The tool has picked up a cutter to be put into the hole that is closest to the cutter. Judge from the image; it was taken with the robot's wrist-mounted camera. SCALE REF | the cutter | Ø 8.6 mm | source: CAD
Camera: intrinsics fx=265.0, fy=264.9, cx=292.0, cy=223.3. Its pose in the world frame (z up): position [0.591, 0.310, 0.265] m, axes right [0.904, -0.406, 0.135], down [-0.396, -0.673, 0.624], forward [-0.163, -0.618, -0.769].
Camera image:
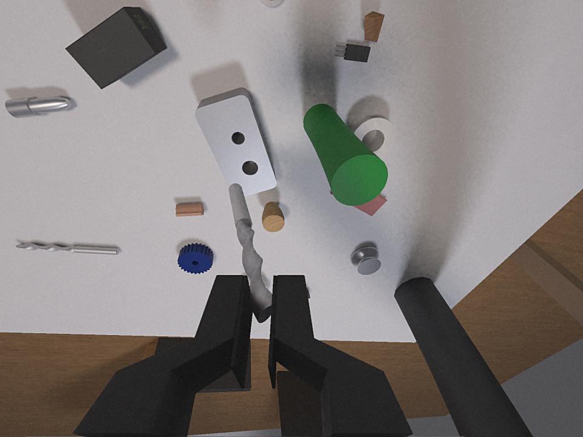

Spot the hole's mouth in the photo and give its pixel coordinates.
(238, 138)

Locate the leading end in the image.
(235, 188)

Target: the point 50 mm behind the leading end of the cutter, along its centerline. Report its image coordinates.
(245, 230)

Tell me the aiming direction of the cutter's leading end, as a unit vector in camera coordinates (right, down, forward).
[-0.27, -0.52, 0.81]

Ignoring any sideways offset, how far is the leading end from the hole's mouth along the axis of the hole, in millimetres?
86.7 mm

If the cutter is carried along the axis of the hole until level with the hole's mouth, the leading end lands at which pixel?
(238, 138)

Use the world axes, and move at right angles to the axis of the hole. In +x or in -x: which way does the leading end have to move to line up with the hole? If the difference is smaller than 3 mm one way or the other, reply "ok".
ok

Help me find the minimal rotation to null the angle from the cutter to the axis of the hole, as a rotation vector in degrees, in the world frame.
[2, -10, 0]

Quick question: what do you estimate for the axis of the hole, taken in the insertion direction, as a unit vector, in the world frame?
[0.00, 0.00, -1.00]

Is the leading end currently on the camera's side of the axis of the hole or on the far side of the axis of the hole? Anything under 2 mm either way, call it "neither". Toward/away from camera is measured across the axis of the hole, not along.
neither

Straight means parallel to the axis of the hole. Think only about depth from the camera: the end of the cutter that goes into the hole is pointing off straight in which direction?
Away from the camera

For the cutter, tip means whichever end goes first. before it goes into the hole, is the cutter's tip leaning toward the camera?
no

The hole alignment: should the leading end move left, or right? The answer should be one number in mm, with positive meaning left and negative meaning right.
0.0

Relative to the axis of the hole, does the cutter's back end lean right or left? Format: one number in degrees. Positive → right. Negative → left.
7

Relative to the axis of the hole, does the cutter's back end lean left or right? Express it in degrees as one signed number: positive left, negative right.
-7

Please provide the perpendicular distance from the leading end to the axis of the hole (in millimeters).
0.1 mm
